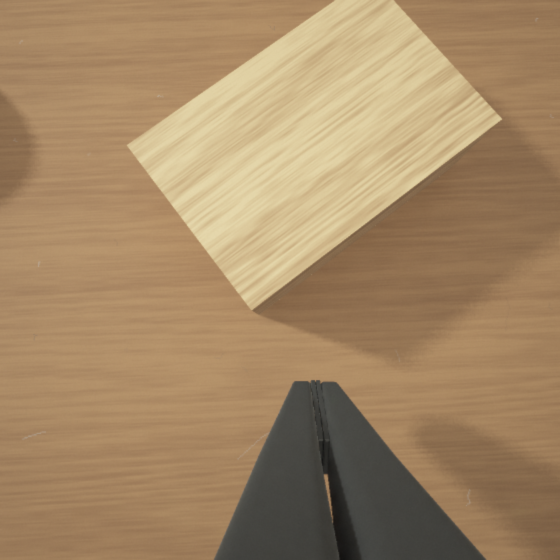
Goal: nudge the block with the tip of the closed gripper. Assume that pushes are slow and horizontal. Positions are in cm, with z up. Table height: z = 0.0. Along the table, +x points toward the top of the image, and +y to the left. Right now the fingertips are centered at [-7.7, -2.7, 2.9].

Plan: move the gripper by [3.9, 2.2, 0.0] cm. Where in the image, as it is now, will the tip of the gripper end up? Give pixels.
[239, 260]

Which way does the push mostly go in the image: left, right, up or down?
up

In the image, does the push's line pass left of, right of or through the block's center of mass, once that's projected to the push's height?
Left of it

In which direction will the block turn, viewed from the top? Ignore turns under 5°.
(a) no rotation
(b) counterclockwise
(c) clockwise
c

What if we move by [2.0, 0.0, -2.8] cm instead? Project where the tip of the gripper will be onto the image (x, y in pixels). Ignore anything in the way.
[307, 325]

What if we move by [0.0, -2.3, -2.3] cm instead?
[373, 382]

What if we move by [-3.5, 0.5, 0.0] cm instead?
[299, 528]
